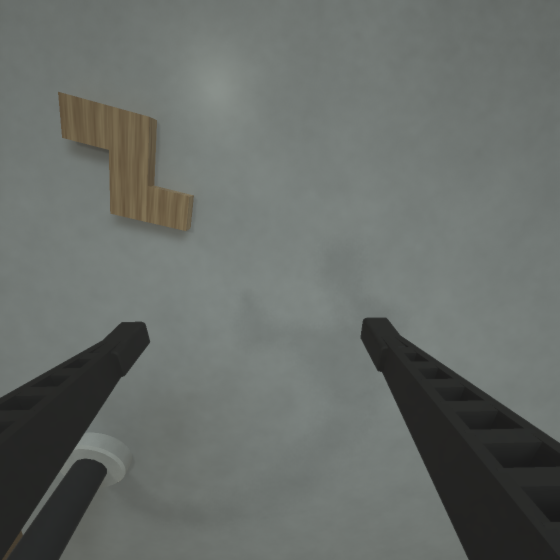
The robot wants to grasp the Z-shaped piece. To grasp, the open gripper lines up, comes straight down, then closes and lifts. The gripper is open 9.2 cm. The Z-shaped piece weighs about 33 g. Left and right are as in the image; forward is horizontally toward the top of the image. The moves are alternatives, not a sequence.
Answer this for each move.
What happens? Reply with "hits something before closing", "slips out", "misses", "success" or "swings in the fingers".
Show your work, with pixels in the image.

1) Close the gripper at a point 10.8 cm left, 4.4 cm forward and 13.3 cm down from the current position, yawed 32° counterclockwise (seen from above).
Open fingertips: (100, 227) and (179, 167)
Their height above the table: 0.8 cm
Way in: clear.
The fingers overlap it by 0.5 cm from their tips.
Width at the pads: 4.8 cm
Once gripped, the pads press on it about 20° from head-on.
Weight: about 33 g
Center of mass: (132, 168), 2.4 cm horizontally from the middle of where it's gripped
The pads can hold that.
Answer: success

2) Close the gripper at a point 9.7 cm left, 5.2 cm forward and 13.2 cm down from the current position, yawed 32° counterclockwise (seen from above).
Open fingertips: (110, 218) and (191, 155)
Their height above the table: 0.8 cm
Way in: clear.
The fingers overlap it by 0.5 cm from their tips.
Width at the pads: 5.2 cm
Once gripped, the pads press on it about 20° from head-on.
Weight: about 33 g
Center of mass: (132, 168), 2.3 cm horizontally from the middle of where it's gripped
The pads can hold that.
Answer: success

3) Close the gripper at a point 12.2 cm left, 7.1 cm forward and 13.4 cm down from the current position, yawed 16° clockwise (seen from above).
Open fingertips: (53, 145) and (171, 179)
Their height above the table: 0.7 cm
Way in: clear.
The fingers overlap it by 0.6 cm from their tips.
Width at the pads: 2.9 cm
Once gripped, the pads press on it head-on.
Weight: about 33 g
Center of mass: (132, 168), 0.0 cm horizontally from the middle of where it's gripped
The pads can hold that.
Answer: success
